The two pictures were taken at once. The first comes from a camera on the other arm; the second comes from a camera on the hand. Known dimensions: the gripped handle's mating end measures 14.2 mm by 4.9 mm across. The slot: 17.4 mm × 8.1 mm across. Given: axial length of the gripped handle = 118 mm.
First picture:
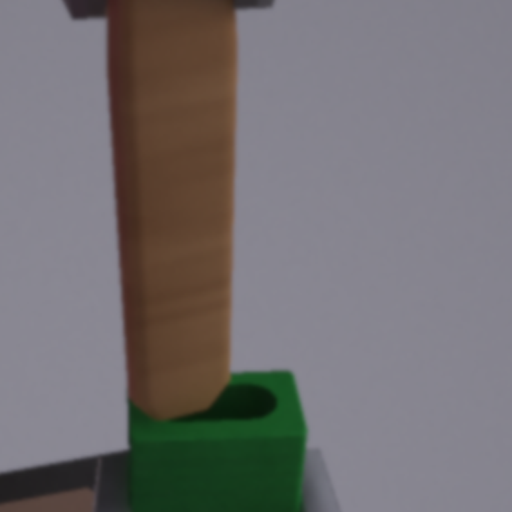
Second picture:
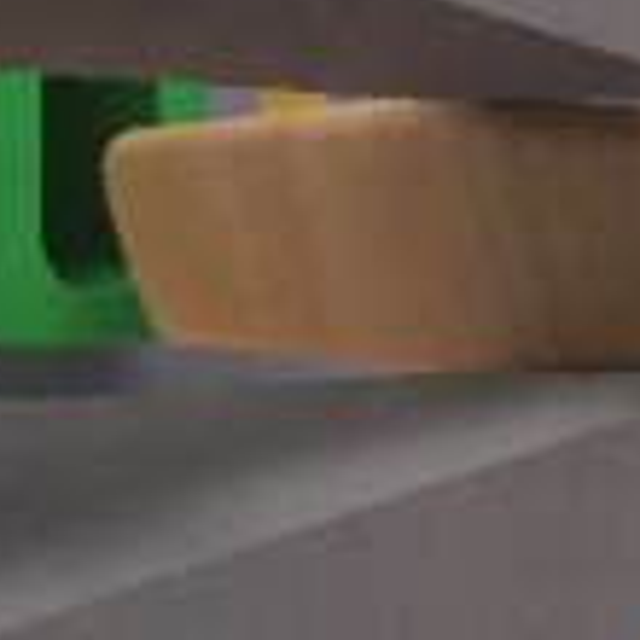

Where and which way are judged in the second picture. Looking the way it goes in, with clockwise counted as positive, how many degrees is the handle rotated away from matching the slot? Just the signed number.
-18
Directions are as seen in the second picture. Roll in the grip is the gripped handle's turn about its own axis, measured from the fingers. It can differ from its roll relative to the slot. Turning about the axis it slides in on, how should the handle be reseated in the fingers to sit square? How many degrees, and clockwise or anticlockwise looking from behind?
18 degrees clockwise
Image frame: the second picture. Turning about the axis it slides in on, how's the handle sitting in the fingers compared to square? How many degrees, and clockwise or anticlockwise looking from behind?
18 degrees anticlockwise
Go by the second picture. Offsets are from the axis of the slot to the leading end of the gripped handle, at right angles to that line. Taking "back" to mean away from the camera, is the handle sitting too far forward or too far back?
too far back
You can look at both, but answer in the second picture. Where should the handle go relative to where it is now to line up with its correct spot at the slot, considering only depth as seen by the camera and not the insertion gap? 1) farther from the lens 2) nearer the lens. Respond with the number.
2
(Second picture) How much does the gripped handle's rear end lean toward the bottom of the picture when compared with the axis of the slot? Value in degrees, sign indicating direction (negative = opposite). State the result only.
1
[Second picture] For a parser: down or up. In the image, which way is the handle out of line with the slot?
down
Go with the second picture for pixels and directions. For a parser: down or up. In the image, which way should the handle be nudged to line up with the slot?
up
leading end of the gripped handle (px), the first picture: (179, 408)
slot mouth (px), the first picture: (213, 402)
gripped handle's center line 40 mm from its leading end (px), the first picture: (173, 114)
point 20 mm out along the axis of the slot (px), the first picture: (217, 274)
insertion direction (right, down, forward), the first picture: [0.04, 0.75, 0.65]
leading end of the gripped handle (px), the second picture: (141, 236)
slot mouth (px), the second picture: (101, 164)
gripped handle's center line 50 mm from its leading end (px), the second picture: (496, 237)
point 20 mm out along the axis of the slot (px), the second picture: (208, 150)
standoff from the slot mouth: 1.1 mm
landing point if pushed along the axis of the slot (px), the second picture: (136, 236)
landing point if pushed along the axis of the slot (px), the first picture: (179, 414)
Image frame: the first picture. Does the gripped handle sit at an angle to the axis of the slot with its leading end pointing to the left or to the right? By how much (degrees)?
right, 1°
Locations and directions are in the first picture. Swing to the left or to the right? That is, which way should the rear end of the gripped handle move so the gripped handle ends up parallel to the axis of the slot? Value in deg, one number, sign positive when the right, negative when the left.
1
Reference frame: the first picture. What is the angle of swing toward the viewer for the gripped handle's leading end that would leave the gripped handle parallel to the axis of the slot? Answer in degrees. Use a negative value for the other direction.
0
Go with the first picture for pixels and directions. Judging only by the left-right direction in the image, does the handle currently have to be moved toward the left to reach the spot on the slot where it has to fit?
No
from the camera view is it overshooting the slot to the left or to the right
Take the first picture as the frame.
to the left
